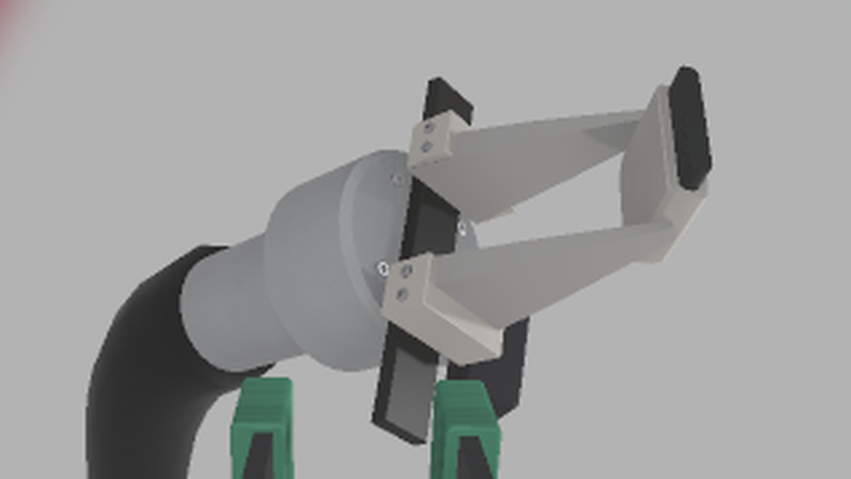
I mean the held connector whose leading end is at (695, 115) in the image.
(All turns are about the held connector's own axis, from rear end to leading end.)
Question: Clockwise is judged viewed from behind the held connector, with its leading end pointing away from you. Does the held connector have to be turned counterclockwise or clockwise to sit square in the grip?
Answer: counterclockwise
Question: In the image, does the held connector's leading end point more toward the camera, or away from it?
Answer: toward
